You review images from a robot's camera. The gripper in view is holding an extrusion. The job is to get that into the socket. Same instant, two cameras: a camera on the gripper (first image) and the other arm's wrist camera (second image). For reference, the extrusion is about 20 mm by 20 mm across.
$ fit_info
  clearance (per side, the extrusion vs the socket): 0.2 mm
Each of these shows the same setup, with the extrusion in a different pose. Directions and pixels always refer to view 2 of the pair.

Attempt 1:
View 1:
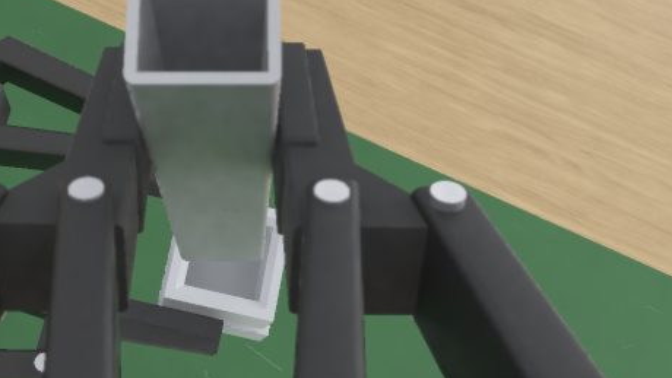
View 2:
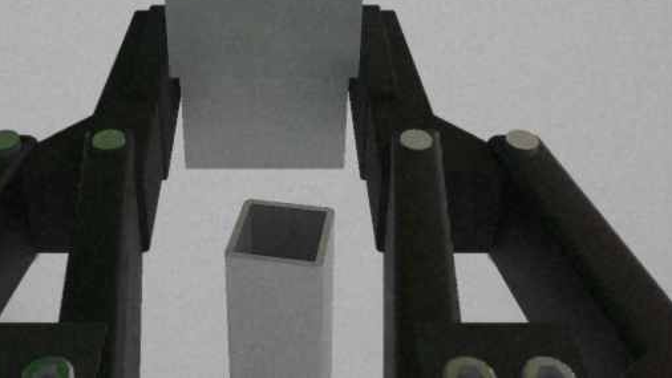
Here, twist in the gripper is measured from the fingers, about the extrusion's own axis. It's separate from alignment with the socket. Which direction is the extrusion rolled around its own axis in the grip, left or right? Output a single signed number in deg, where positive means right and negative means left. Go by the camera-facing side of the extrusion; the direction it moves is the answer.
0
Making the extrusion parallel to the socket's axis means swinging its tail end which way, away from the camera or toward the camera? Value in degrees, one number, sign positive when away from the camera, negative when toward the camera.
6
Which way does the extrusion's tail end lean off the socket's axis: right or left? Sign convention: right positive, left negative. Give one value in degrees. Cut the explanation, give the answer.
1
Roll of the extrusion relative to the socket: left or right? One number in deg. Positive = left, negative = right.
11
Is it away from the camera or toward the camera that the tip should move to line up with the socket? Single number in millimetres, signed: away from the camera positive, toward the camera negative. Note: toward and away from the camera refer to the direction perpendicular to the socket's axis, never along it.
4.8

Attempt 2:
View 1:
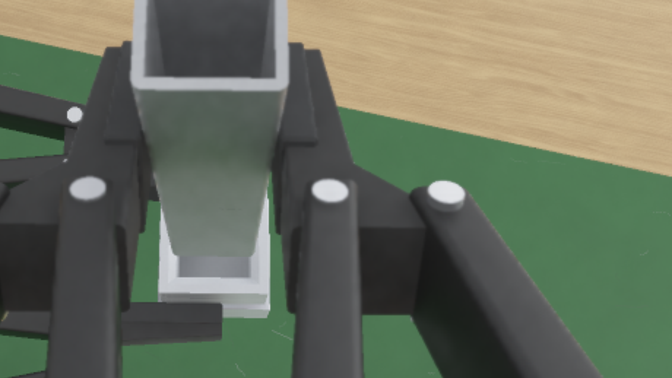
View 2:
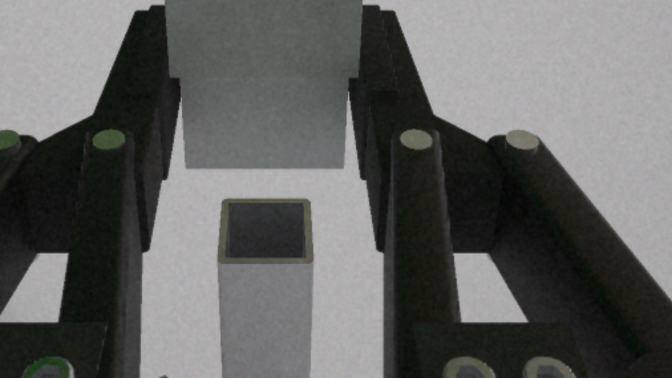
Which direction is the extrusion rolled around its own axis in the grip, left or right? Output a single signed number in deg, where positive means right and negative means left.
0
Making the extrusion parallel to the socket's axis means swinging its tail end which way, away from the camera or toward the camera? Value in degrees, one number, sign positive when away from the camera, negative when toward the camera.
0
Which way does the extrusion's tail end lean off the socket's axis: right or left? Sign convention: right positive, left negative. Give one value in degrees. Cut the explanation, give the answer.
0
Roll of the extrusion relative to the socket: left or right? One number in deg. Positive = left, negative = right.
0
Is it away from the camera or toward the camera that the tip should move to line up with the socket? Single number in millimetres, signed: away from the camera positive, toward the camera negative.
0.0

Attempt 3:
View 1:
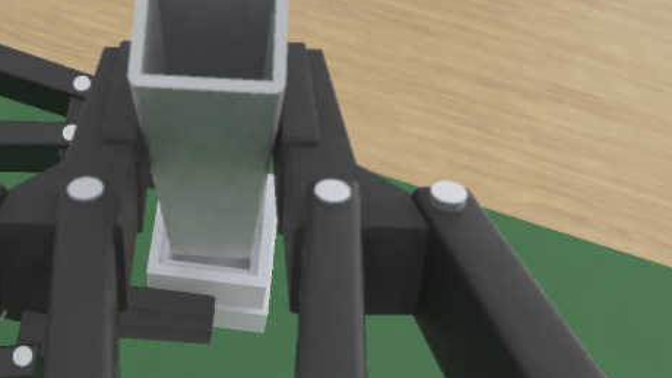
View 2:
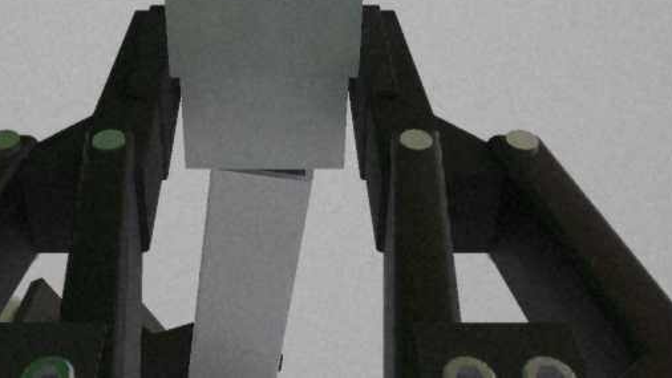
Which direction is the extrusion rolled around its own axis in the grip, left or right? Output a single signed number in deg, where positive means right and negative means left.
3
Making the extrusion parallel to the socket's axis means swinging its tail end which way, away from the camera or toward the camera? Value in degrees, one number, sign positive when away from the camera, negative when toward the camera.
-1
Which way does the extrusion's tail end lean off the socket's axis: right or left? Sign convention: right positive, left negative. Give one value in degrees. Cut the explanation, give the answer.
-7
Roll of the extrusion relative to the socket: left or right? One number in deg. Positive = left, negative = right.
4
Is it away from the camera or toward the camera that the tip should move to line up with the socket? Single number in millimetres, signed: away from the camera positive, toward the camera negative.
0.0

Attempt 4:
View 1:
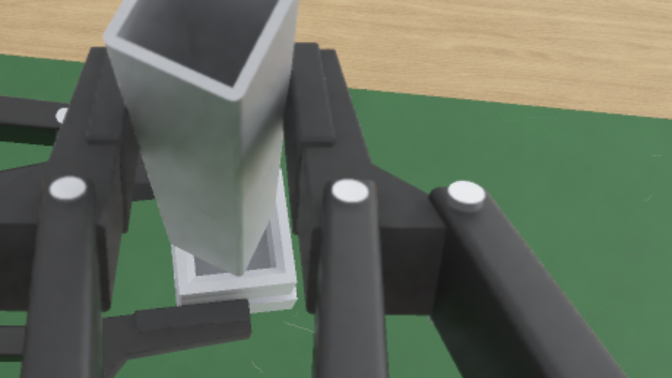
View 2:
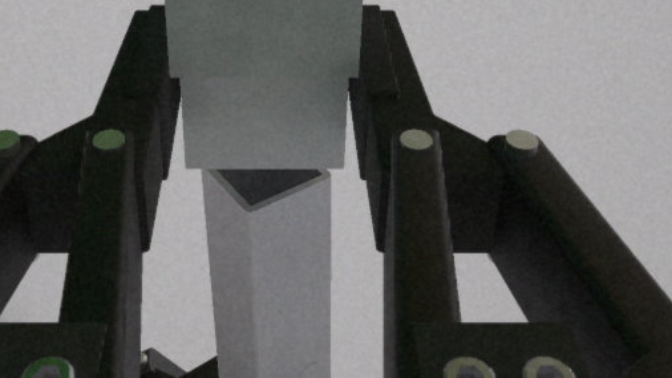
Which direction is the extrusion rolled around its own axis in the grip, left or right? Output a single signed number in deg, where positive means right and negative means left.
26
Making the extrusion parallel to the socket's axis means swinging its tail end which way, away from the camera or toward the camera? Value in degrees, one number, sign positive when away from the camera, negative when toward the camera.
1
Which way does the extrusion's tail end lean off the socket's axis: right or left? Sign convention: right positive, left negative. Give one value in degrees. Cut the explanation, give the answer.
2
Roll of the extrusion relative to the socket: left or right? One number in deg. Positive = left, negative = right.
-33
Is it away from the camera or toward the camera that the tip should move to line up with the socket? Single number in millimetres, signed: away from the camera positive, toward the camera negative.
2.4

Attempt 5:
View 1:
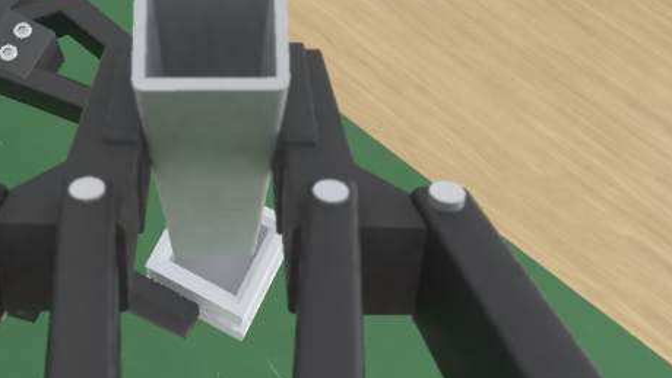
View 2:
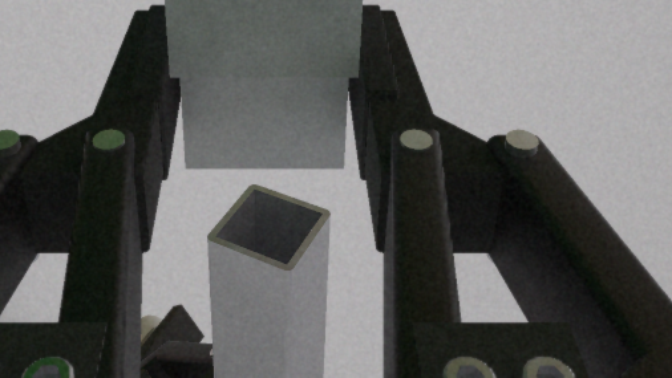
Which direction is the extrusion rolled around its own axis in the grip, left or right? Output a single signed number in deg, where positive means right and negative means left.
-1
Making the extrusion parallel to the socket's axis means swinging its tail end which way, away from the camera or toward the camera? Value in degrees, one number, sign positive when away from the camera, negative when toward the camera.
0
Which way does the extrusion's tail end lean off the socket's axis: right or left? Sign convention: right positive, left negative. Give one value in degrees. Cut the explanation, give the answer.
0
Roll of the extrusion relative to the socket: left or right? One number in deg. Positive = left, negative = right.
28
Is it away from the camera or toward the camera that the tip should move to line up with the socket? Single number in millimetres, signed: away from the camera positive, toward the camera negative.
2.1

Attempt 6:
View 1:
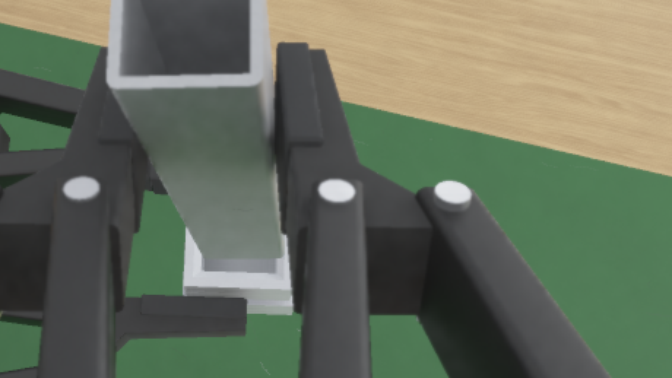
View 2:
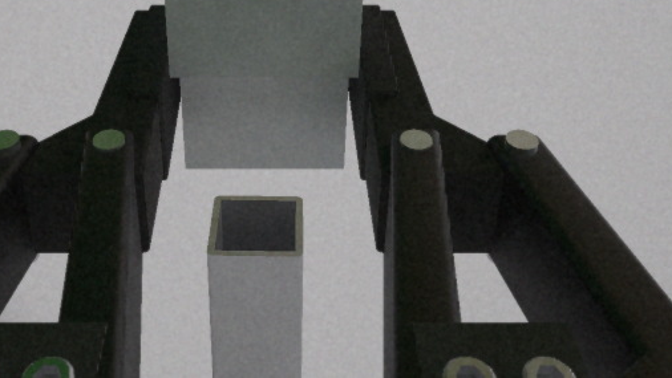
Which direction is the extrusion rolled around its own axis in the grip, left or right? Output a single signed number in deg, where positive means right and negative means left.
0
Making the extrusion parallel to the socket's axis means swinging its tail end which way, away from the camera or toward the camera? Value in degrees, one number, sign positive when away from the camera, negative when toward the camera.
4
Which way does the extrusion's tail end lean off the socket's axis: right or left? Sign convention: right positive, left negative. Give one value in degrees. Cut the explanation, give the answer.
0
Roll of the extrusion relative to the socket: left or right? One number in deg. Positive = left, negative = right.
2
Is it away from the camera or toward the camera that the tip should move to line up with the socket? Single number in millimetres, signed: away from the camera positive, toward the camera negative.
-0.9
